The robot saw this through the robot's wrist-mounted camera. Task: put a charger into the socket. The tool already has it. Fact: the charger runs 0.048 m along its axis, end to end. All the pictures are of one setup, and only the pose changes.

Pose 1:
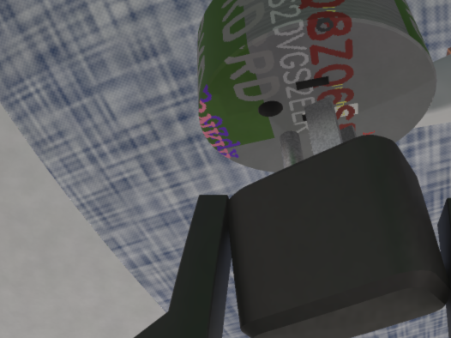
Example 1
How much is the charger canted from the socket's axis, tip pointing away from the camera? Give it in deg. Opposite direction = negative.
3

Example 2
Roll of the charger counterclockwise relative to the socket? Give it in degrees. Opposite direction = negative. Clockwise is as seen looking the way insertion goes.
21

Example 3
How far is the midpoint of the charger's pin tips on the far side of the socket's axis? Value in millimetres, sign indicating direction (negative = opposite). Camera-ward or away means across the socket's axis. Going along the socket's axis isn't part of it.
1
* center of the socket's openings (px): [294, 104]
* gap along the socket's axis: 7 mm

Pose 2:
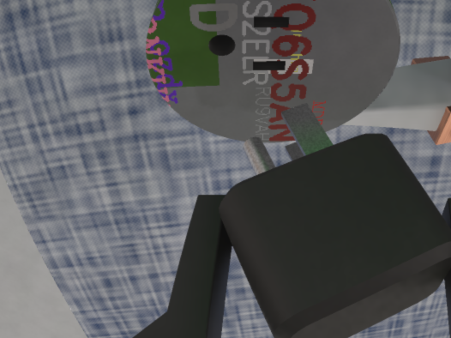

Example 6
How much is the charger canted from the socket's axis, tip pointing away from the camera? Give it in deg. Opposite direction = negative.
-1

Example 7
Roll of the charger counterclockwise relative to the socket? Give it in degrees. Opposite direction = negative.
7

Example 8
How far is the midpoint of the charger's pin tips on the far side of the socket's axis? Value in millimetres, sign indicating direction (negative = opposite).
16
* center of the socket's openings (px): [247, 44]
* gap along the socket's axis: 13 mm

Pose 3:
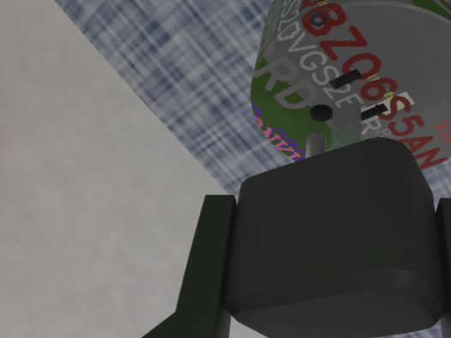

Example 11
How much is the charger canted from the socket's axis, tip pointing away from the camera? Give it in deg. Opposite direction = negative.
0

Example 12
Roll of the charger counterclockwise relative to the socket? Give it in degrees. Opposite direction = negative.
-7

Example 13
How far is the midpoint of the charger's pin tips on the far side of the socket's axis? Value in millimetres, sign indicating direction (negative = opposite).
2
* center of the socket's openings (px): [341, 104]
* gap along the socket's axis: 7 mm
